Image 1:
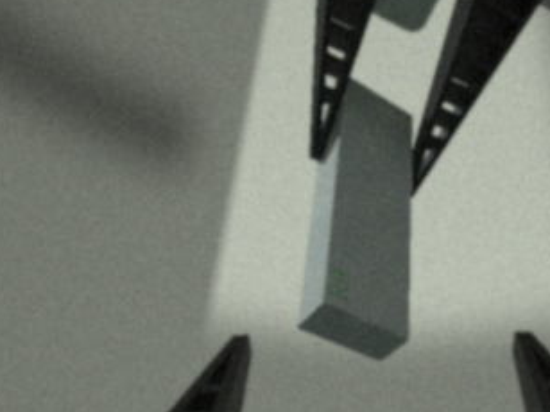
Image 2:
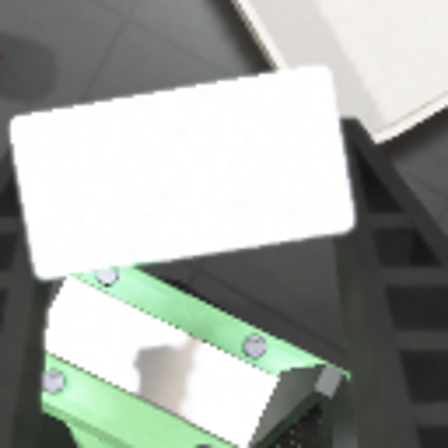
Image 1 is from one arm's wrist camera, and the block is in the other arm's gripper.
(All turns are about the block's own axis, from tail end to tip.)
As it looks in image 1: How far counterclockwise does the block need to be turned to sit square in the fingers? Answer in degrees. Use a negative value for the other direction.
9

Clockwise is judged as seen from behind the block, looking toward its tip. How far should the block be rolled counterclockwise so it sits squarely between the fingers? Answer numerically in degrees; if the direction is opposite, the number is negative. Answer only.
-9

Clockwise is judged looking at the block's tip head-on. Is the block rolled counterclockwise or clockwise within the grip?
clockwise

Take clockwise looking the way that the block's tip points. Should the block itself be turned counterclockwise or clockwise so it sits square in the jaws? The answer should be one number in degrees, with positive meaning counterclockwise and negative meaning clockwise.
-9
